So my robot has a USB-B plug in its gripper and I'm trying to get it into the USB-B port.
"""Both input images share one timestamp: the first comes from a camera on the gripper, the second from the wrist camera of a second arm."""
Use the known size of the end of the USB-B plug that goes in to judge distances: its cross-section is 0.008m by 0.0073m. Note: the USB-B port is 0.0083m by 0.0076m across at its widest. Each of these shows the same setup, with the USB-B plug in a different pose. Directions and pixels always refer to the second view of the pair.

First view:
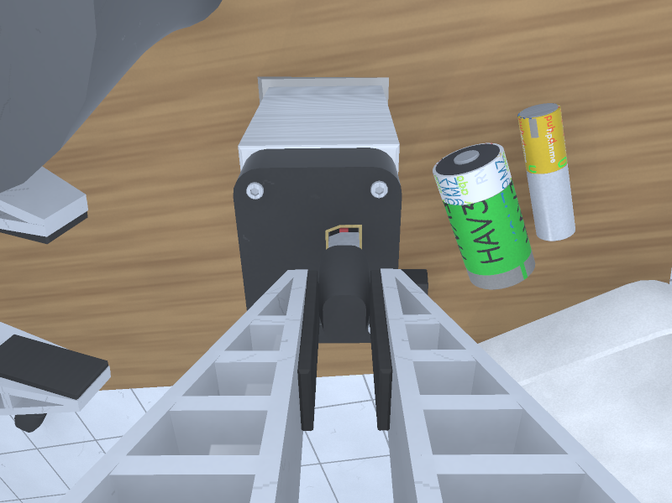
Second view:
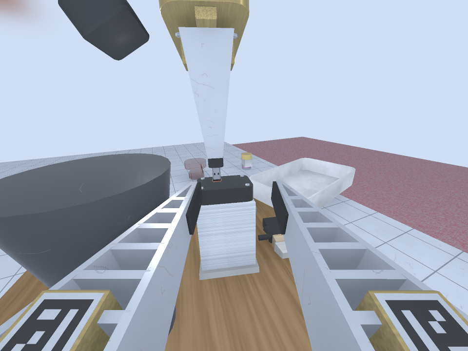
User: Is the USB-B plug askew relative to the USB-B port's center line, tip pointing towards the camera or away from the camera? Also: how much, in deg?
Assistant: 0°
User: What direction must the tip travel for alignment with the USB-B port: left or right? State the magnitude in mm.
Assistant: 0.0 mm
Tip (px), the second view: (216, 178)
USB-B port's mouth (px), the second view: (216, 180)

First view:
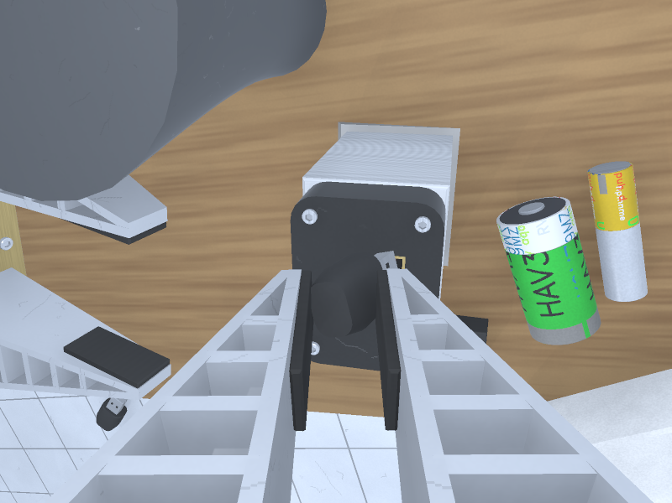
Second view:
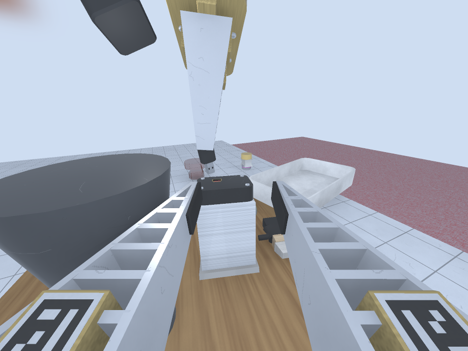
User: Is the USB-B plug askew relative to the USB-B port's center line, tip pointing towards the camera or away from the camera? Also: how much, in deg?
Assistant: Away, 14°
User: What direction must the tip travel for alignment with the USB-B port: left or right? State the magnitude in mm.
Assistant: Right, 5.5 mm
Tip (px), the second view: (210, 171)
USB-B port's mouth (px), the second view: (216, 180)

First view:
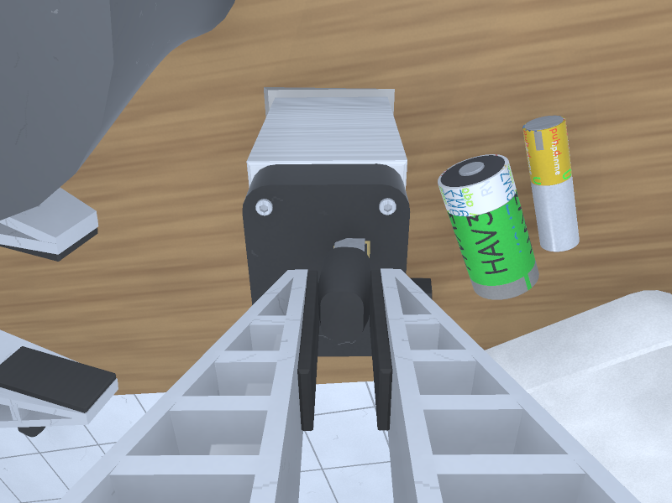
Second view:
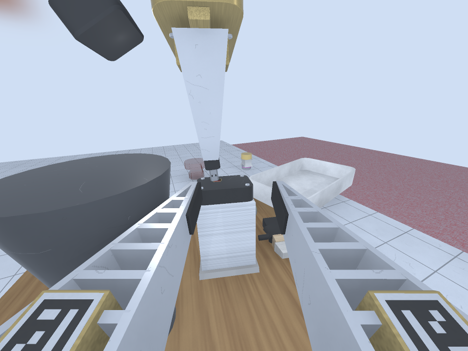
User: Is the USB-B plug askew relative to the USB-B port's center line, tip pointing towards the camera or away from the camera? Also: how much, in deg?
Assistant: Away, 4°
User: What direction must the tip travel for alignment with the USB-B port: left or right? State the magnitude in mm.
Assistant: Right, 2.1 mm
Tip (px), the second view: (214, 179)
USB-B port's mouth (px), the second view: (216, 180)
